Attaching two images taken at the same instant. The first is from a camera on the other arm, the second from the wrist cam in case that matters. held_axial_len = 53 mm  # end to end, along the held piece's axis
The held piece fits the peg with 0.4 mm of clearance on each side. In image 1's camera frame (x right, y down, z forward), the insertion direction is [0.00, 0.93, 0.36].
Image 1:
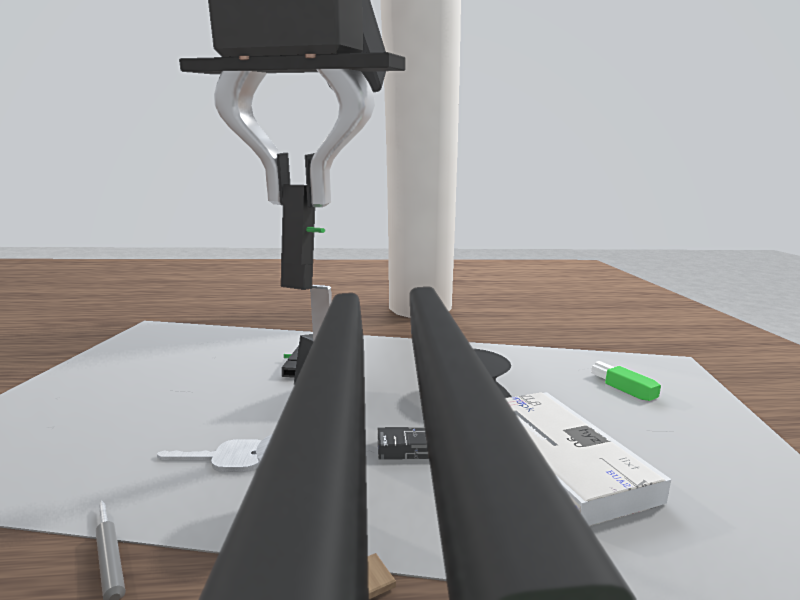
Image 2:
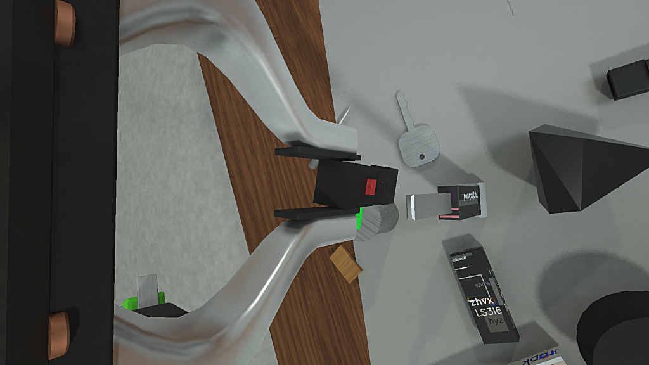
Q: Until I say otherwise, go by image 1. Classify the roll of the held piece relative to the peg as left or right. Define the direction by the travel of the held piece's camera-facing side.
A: Left
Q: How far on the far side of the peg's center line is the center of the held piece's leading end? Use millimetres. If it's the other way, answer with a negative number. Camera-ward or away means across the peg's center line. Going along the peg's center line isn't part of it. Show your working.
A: Image 1: leading end at [296, 287], peg at [320, 285]
Image 2: leading end at [387, 185], peg at [409, 207]
Let g be the gap along the axis, d the offset away from image 1's camera, and s the offset to the right in image 1
s ≈ -12.8 mm
In image 1 it looks -0.4 mm out along the axis: 0.94 g + 0.33 d + 0.01 s = -0.4
In image 2 it looks 8.0 mm out along the axis: 0.43 g - 0.85 d - 0.3 s = 8.0
Solving: g = 1.2 mm, d = -4.3 mm
=> -4.3
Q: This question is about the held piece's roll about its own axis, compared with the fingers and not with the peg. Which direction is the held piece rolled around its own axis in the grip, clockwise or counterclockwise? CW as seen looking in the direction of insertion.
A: Clockwise
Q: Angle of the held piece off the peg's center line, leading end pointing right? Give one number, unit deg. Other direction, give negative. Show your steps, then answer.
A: Leading end at [296, 287]
50 mm back along its center line: [299, 192]
If it were straight, that would be at [289, 193]
The difference has a component of 10.0 px right
At about 2.01 px/mm, that's 10.0 / 2.01 = 5.0 mm
Its tail end leans asin(5.0 / 50) = 6° that way, so its leading end points left
=> -6
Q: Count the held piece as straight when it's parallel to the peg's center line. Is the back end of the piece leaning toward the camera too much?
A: No
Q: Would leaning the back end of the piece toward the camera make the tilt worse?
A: No
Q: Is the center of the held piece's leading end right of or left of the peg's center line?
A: Left
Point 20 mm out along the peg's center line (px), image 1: [318, 250]
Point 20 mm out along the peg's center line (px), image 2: [385, 210]
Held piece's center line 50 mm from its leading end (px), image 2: [337, 183]
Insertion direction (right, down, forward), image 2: [0.66, 0.01, 0.76]
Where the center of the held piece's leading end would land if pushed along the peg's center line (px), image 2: [388, 185]
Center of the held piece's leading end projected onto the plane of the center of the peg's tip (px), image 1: [296, 290]
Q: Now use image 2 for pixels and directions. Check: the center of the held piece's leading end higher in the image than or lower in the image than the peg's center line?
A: Higher
